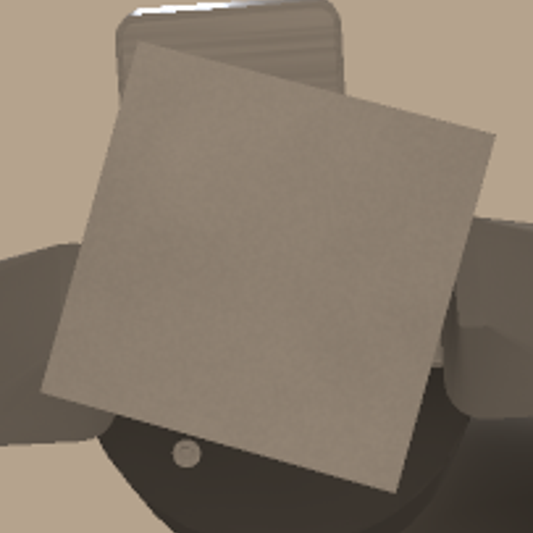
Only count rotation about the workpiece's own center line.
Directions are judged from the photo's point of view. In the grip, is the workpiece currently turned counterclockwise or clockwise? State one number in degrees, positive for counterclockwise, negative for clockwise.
-19
